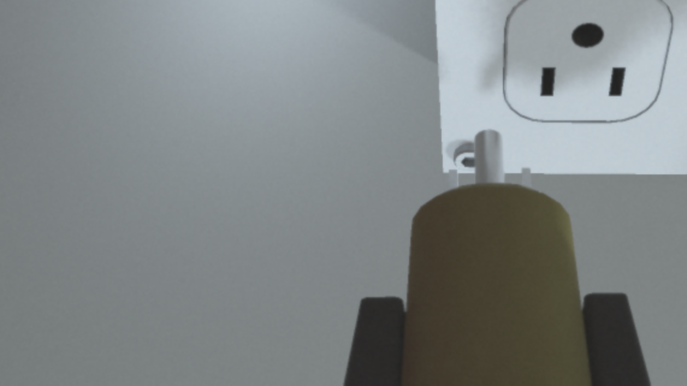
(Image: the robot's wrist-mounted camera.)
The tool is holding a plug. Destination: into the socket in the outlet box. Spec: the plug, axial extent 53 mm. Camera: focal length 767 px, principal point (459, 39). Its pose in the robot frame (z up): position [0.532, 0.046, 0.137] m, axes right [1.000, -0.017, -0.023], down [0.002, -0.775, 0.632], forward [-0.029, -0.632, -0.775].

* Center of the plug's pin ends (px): (489, 159)
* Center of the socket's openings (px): (584, 60)
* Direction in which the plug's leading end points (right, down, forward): [0.01, -0.65, 0.76]
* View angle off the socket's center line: 41 degrees
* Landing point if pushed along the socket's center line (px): (488, 97)
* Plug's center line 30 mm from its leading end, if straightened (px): (490, 318)
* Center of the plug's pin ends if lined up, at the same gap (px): (594, 122)
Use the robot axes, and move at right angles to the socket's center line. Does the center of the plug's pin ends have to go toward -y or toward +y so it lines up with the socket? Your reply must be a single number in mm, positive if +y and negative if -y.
9.3
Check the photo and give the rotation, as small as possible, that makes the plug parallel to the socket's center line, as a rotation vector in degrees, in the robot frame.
[-2, -1, 0]
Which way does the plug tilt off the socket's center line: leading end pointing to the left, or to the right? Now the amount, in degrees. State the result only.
Left, 1 degree
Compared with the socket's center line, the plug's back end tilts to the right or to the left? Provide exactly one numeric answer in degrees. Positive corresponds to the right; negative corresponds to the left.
1
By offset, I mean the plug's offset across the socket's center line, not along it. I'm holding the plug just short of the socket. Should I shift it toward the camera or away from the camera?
I should shift it toward the camera.
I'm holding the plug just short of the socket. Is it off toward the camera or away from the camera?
It's off away from the camera.
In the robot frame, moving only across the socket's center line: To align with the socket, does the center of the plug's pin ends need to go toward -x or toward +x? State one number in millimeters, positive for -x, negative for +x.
-17.3
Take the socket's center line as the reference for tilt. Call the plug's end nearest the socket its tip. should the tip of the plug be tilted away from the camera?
yes
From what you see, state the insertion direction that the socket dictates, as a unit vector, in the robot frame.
[0.00, 0.00, -1.00]
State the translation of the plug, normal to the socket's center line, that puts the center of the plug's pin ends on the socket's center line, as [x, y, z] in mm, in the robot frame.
[17.3, 9.3, 0.0]
